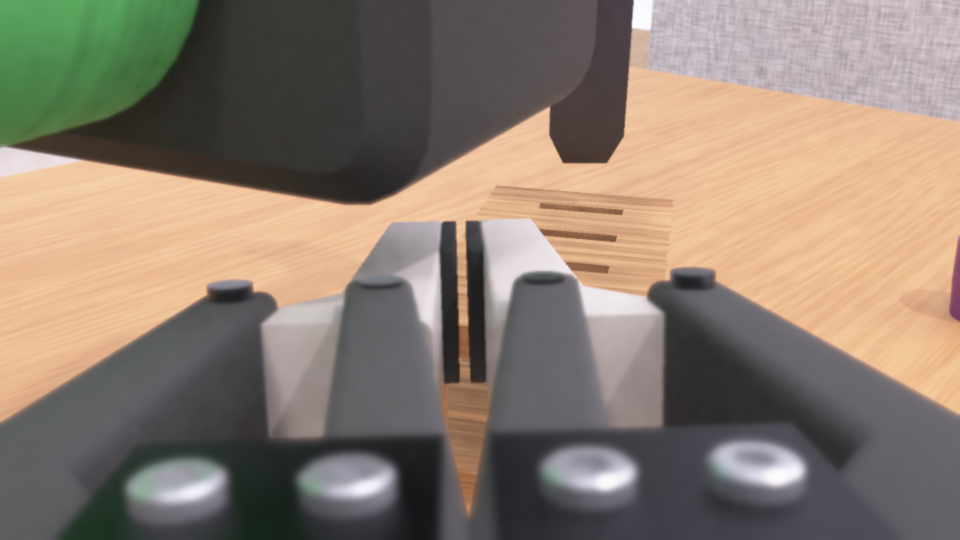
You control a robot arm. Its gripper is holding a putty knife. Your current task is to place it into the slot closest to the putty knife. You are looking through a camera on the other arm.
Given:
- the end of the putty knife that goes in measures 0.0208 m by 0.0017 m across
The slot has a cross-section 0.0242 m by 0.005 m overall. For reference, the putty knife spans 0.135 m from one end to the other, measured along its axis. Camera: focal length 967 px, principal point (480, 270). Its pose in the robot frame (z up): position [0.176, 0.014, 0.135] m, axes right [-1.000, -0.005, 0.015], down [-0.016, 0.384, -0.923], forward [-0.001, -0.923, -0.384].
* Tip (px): (584, 163)
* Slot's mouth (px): (580, 209)
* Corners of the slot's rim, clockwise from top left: (540, 202), (623, 209), (622, 215), (537, 208)
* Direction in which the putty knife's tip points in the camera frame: [-0.02, 0.92, 0.38]
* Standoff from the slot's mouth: 14 mm

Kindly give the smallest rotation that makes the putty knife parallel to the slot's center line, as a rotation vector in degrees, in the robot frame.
[0, 0, 0]

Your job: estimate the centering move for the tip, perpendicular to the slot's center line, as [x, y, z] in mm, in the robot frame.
[0.3, -1.0, 0.0]

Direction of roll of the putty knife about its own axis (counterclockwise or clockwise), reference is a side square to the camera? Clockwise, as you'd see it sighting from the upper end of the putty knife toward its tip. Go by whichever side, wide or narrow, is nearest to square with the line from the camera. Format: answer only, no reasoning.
Counterclockwise

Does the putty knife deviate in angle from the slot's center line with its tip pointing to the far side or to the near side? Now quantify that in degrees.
0°

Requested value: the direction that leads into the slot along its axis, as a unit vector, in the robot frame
[0.00, 0.00, -1.00]

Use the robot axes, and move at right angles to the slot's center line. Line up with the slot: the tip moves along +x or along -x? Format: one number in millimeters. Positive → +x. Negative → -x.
0

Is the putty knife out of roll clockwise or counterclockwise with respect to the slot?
Counterclockwise

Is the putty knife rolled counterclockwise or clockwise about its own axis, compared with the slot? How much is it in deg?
Counterclockwise, 15°
